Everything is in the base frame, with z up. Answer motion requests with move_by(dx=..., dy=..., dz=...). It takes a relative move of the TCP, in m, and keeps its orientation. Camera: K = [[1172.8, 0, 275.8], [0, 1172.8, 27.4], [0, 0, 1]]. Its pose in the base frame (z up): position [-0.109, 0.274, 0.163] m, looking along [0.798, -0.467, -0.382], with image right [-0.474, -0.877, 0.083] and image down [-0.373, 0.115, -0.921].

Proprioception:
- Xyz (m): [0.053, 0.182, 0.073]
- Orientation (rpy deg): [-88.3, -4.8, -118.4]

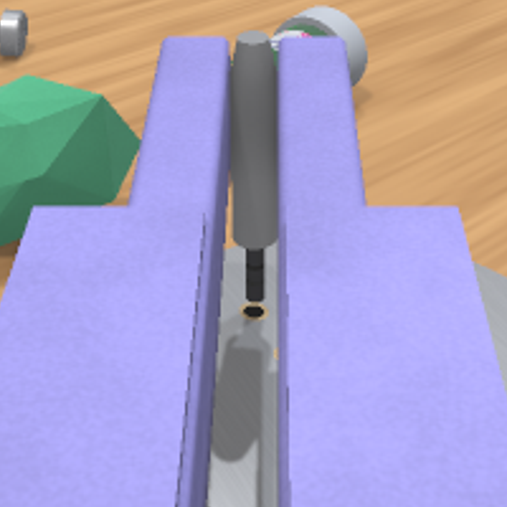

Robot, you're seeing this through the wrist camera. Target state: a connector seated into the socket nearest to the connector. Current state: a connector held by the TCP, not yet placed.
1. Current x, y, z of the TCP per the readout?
[0.053, 0.182, 0.073]
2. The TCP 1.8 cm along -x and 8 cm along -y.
move_by(dx=-0.018, dy=-0.080, dz=0.000)
